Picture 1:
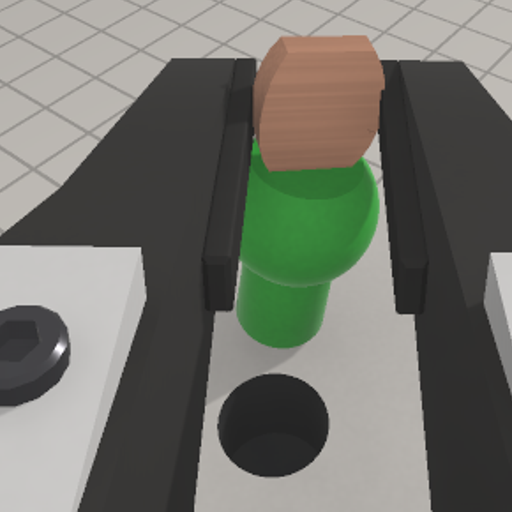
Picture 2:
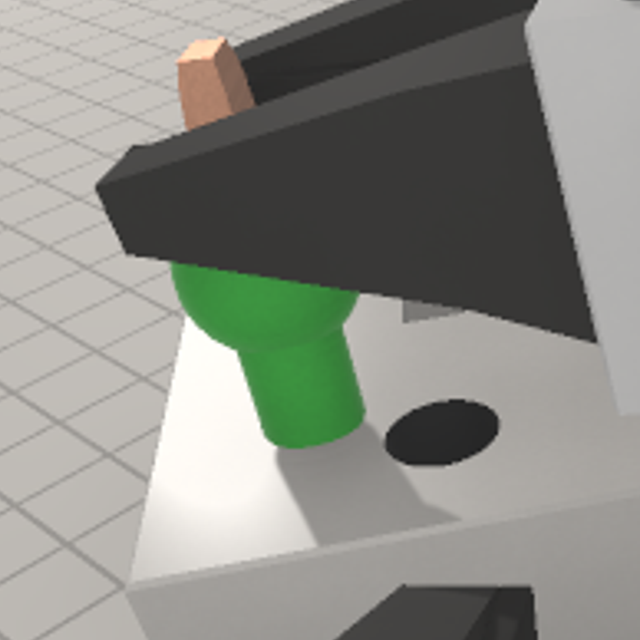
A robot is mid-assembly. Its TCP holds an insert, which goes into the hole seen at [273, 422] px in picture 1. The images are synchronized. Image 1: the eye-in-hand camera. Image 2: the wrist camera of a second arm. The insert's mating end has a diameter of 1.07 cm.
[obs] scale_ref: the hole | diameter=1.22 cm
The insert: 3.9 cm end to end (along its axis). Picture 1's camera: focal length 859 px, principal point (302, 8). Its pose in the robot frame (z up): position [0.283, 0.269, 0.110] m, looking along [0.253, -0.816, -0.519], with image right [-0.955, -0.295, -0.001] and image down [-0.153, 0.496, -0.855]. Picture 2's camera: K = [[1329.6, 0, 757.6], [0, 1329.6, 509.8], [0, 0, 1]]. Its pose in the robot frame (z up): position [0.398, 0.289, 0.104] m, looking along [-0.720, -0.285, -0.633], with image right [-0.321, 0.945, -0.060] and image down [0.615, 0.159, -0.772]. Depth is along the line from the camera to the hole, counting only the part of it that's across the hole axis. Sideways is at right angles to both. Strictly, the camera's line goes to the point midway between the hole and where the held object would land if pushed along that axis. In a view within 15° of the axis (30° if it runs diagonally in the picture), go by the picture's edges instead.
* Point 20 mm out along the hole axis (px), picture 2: (398, 264)
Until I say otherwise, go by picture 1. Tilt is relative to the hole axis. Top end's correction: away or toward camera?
toward
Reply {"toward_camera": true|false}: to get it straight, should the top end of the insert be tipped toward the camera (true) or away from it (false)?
{"toward_camera": true}
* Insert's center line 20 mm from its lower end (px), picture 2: (261, 245)
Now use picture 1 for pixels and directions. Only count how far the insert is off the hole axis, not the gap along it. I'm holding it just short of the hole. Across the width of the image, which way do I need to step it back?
To the left.
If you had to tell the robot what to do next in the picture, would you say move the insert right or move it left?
I'd say move it left.
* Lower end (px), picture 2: (316, 425)
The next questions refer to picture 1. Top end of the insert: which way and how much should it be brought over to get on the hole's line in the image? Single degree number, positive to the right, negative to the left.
-8°
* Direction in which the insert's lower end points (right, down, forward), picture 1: [-0.14, 0.87, 0.48]
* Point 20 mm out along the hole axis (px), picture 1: (269, 297)
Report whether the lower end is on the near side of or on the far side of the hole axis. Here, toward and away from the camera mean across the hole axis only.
Far side
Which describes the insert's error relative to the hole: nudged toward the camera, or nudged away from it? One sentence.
It's nudged away from the camera.
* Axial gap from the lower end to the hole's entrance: 1 mm
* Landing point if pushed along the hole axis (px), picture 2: (319, 434)
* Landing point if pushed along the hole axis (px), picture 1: (279, 320)
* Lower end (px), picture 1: (279, 313)
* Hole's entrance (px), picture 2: (442, 432)
